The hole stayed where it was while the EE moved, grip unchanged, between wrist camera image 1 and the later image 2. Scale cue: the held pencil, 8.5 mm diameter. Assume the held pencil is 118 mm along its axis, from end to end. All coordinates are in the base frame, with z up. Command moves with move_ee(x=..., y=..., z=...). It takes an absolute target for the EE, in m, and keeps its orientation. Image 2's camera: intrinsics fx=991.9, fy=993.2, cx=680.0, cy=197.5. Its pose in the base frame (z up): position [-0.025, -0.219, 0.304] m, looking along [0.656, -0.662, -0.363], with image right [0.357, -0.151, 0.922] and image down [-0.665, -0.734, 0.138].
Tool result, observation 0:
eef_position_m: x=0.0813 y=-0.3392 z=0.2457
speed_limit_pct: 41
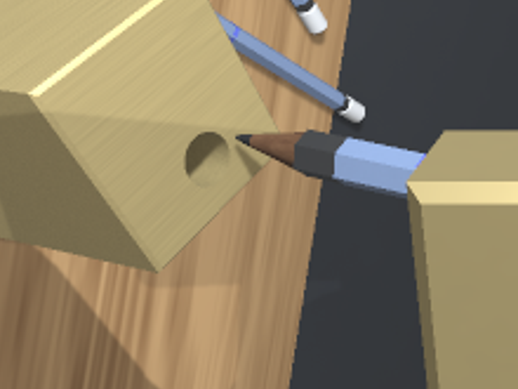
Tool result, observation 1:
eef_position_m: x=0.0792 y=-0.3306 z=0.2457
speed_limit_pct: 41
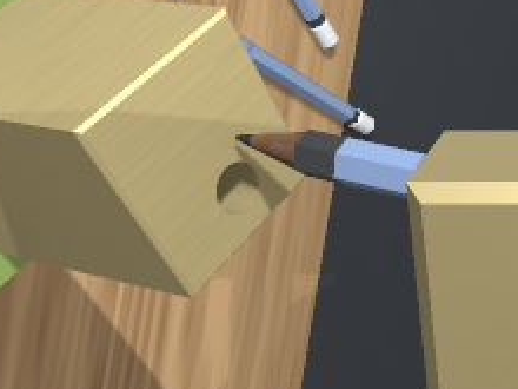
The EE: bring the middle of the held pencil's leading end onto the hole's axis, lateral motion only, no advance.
move_ee(x=0.0754, y=-0.3397, z=0.2457)
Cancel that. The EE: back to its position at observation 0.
move_ee(x=0.0813, y=-0.3392, z=0.2457)
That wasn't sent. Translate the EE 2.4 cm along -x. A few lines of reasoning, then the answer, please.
Now at x=0.0792 y=-0.3306 z=0.2457
Move by x=-0.0240 y=0.0000 z=0.0000
x: 0.0792 - 0.0240 = 0.0552
y: -0.3306 + 0.0000 = -0.3306
z: 0.2457 + 0.0000 = 0.2457
Answer: move_ee(x=0.0552, y=-0.3306, z=0.2457)
